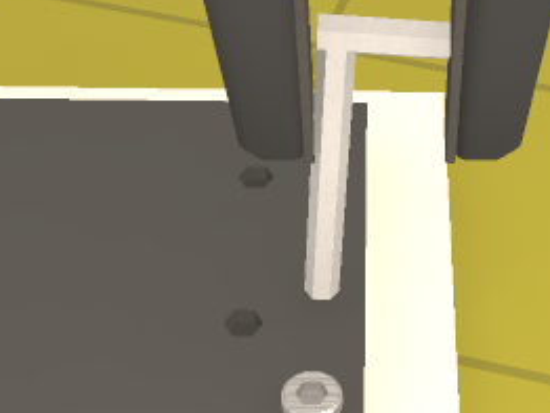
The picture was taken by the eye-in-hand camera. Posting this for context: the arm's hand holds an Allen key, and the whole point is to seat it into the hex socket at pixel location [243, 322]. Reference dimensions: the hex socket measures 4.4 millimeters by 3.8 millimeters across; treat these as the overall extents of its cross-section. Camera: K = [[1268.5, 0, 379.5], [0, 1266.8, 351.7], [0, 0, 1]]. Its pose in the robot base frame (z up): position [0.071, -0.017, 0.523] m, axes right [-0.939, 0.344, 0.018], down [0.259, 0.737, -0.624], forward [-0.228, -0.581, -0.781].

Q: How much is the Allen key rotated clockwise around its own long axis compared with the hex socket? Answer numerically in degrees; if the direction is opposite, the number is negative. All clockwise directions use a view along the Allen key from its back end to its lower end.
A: 0.0
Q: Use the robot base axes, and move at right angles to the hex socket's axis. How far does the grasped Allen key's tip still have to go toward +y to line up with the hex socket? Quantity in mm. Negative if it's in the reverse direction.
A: 1.0
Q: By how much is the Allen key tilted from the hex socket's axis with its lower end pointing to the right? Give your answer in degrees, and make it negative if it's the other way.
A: -4.6
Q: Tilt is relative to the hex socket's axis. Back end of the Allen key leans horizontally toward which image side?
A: Right
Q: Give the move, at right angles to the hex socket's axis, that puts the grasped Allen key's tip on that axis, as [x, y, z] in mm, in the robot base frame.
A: [9.5, 1.0, 0.0]
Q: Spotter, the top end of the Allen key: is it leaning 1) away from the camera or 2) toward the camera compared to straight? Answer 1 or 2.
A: 1
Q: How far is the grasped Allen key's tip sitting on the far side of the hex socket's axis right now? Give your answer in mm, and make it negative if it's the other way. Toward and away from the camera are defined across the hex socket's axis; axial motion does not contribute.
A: 3.4
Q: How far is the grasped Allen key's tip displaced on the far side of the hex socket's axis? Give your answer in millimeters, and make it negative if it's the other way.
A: 3.4
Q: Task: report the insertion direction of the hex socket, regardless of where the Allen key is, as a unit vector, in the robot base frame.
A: [0.00, 0.00, -1.00]
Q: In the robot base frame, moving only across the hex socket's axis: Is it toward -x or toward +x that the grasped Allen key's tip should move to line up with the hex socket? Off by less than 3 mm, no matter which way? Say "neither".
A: +x
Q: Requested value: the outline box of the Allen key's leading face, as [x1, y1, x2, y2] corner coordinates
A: [305, 283, 337, 301]
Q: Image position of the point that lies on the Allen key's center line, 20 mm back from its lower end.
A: [331, 136]
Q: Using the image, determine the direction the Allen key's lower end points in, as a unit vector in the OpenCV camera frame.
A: [-0.08, 0.77, 0.63]
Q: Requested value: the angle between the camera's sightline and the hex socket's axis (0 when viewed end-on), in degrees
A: 40.2 deg
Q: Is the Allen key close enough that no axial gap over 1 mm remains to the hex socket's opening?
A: Yes
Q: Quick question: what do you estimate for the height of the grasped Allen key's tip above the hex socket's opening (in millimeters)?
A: 0.5 mm
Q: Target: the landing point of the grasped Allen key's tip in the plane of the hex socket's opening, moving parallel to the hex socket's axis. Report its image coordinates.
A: [321, 295]
